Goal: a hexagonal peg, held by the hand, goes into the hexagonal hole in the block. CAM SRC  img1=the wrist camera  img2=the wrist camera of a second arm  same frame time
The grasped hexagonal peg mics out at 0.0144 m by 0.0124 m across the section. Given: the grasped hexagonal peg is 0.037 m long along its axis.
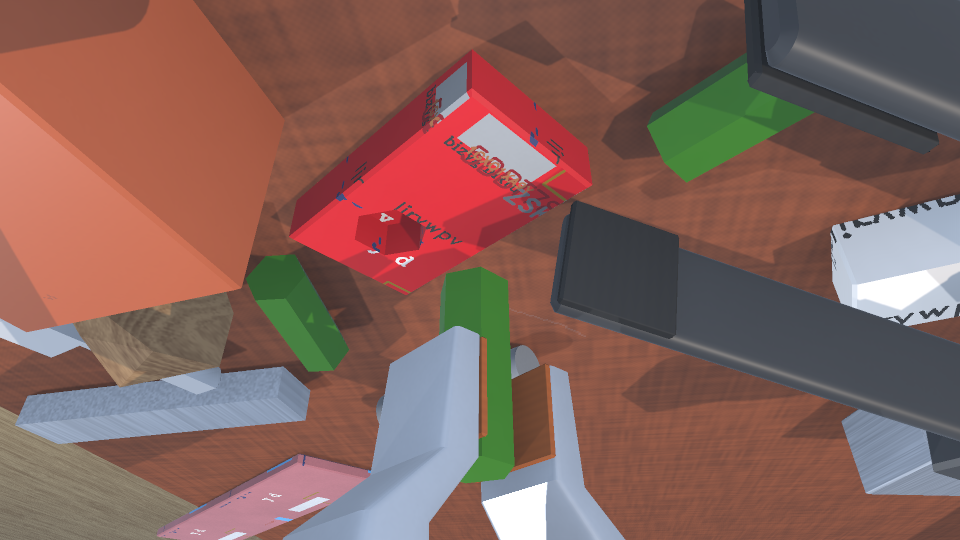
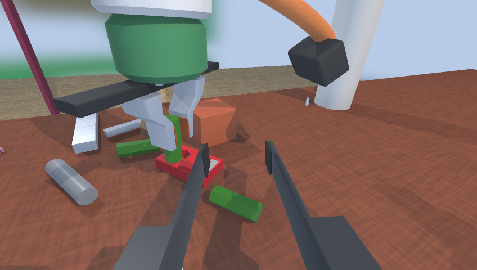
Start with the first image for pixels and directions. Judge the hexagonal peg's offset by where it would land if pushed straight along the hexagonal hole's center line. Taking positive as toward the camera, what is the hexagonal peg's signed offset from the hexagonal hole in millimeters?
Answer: -5.5 mm

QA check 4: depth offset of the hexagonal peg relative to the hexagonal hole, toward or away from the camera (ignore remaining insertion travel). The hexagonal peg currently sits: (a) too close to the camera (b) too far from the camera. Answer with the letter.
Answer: b

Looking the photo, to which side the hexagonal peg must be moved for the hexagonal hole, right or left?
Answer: Left

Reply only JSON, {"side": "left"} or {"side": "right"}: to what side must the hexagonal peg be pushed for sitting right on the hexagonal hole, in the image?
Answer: {"side": "left"}

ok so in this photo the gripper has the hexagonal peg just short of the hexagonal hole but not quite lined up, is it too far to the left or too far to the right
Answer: too far to the right

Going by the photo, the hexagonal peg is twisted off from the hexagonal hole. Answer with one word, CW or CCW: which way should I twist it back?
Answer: CW
